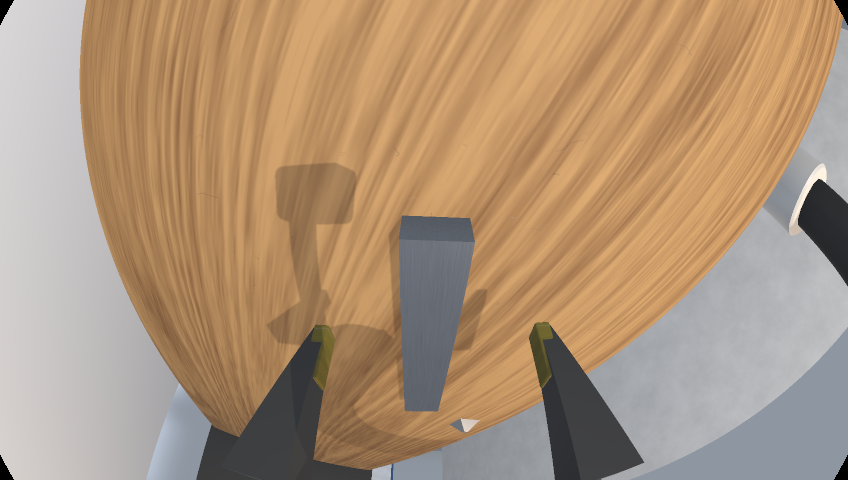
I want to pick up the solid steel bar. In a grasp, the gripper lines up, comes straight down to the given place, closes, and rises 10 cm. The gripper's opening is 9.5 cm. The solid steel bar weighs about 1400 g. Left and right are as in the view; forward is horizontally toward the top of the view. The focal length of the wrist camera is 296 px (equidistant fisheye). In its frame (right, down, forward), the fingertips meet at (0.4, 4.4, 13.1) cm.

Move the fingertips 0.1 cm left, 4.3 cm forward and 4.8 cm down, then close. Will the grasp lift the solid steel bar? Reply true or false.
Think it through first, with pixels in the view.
Open fingertips: (335, 202) and (524, 199)
Their height above the table: 0.6 cm
Way in: clear.
Between the pads: nothing. They close 0.8 cm to the side of it.
Answer: false

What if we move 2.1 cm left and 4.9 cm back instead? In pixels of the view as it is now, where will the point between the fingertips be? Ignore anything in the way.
(395, 378)

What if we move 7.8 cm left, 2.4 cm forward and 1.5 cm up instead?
(245, 321)

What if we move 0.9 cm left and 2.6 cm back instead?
(413, 360)

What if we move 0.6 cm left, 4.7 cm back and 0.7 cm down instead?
(420, 366)

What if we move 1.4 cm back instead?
(431, 350)

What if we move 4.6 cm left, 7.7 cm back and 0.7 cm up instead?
(361, 402)

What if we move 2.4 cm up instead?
(432, 382)
